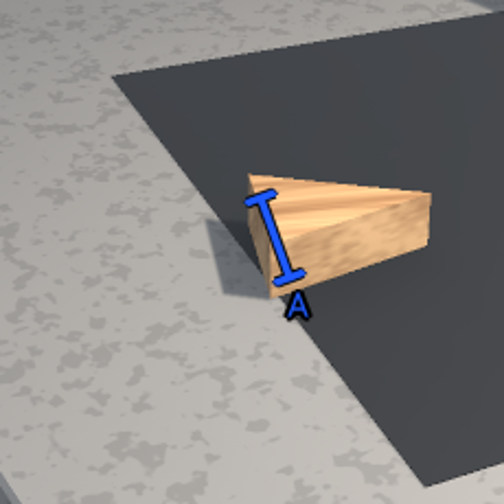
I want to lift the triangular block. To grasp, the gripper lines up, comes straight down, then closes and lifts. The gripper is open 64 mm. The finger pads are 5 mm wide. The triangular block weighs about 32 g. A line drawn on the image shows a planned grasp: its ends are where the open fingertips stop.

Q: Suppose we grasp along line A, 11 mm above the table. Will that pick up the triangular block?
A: Yes
